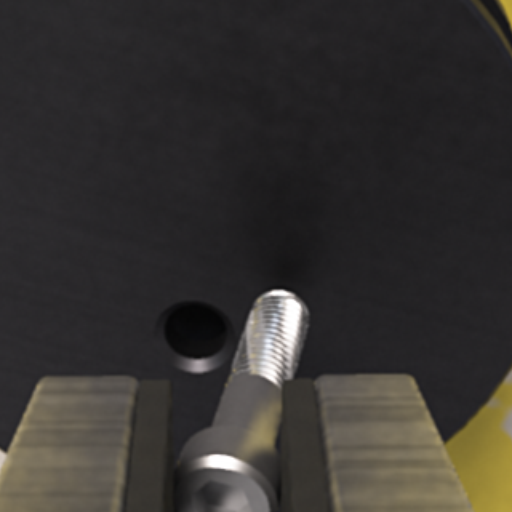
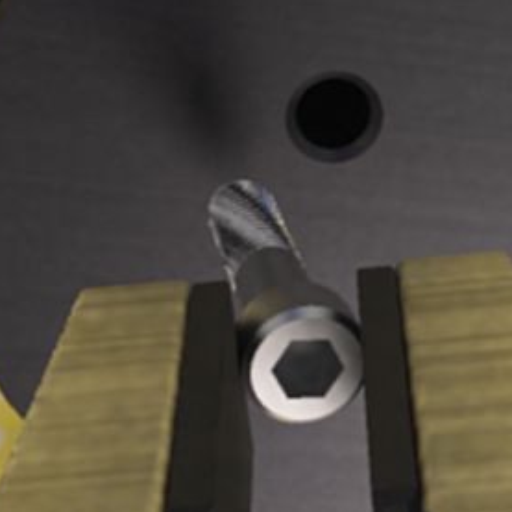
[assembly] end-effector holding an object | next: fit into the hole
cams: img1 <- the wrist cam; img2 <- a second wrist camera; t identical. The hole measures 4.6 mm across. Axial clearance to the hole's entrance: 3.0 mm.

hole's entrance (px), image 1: [194, 336]
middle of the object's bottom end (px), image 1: [280, 314]
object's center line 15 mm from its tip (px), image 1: [239, 446]
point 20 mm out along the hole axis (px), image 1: [157, 506]
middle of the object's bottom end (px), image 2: [240, 209]
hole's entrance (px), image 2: [334, 117]
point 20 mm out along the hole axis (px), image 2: [379, 270]
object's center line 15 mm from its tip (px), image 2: [286, 319]
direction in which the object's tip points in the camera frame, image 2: [-0.21, -0.41, 0.89]
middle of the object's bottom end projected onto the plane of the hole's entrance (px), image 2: [237, 189]
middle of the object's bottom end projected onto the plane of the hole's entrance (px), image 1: [283, 293]

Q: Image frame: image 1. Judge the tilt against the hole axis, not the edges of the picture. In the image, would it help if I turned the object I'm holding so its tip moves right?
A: No

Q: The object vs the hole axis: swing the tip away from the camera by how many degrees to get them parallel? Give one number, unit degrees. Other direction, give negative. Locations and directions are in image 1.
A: 3.2

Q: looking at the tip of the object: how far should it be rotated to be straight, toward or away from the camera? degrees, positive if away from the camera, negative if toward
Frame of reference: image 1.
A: +3.2°

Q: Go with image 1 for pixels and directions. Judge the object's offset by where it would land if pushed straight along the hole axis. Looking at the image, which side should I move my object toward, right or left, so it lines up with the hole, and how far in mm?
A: Left, 5.7 mm

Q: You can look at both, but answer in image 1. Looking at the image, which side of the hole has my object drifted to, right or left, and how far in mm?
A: Right, 5.7 mm

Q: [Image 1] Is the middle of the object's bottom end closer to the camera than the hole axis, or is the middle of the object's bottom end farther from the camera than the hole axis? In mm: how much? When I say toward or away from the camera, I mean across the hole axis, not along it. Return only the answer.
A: 4.7 mm closer
